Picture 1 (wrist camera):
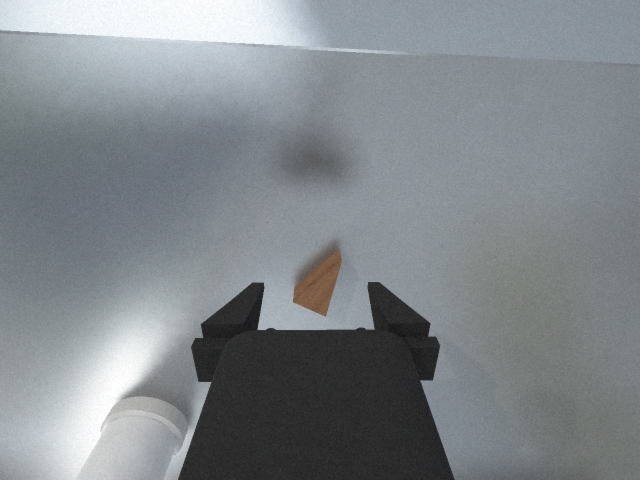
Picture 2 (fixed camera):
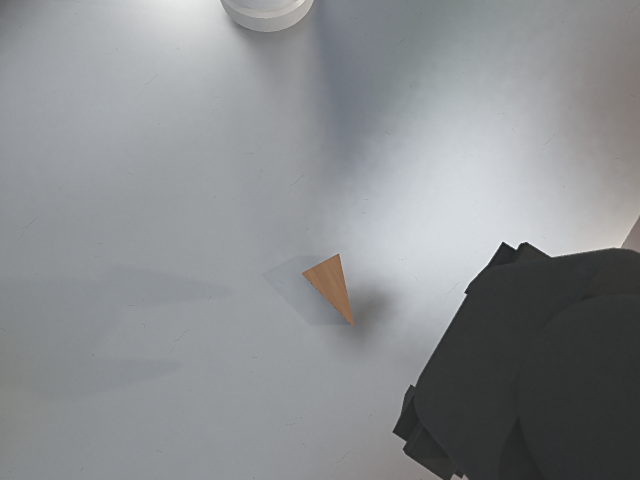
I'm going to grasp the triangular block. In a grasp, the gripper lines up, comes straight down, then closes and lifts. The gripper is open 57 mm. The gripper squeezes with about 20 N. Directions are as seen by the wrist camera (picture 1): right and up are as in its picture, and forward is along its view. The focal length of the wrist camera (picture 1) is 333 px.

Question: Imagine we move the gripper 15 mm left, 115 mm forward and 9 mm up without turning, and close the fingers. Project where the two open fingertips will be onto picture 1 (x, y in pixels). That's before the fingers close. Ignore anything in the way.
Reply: (269, 257) and (333, 257)

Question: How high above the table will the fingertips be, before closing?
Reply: -2 mm

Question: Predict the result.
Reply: A finger hits the triangular block on the way in.
